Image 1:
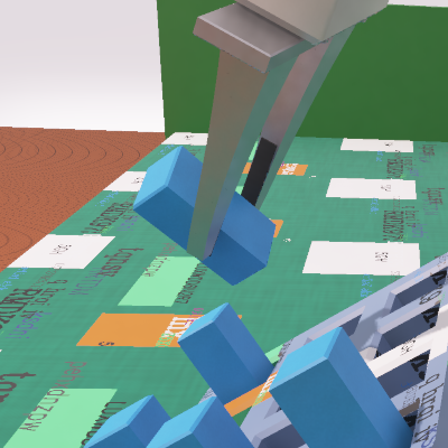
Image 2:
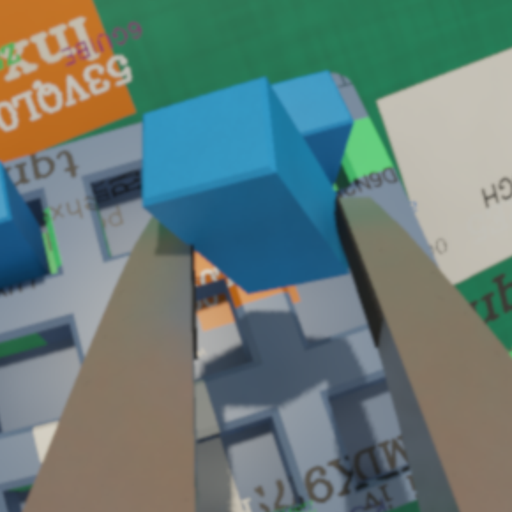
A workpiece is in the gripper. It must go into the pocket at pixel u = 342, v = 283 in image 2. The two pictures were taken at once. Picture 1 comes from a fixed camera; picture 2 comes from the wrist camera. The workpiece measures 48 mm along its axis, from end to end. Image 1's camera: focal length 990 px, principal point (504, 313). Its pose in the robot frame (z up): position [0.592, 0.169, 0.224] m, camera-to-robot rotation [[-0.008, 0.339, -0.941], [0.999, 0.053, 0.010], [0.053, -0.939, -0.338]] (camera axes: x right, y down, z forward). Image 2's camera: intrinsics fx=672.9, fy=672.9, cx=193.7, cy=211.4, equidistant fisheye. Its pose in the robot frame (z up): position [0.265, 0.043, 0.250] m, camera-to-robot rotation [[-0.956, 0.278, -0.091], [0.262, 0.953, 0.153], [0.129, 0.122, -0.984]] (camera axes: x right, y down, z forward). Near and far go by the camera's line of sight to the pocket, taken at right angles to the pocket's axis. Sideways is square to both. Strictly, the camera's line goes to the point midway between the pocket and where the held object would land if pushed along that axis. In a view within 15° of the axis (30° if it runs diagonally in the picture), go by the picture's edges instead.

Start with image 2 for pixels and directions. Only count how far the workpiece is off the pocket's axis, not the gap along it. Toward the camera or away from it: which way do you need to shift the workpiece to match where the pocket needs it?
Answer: Away

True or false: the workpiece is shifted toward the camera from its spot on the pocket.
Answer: True

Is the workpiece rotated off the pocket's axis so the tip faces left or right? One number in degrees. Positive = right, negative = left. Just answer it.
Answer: 22.0

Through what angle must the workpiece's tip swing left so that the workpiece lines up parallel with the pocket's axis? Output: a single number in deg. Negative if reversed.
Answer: 22.0

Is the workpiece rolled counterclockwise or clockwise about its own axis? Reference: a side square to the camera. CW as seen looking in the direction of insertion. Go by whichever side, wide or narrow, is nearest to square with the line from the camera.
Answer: clockwise

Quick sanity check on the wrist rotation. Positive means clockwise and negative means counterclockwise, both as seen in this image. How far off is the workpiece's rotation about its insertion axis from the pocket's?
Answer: 14.4°

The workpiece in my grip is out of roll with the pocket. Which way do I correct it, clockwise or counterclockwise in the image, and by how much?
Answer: Counterclockwise, by 14.4°.
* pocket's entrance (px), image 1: (329, 335)
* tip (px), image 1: (255, 256)
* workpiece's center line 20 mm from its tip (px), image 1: (215, 224)
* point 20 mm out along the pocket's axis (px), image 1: (302, 295)
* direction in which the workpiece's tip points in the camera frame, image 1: [0.59, 0.55, 0.59]
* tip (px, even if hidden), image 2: (295, 247)
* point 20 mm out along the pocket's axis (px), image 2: (356, 258)
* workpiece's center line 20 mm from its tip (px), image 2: (263, 209)
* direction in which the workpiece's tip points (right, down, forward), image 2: [0.43, 0.40, 0.81]
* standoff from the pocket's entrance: 46 mm
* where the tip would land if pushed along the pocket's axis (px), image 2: (277, 307)
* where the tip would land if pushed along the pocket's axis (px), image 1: (322, 353)
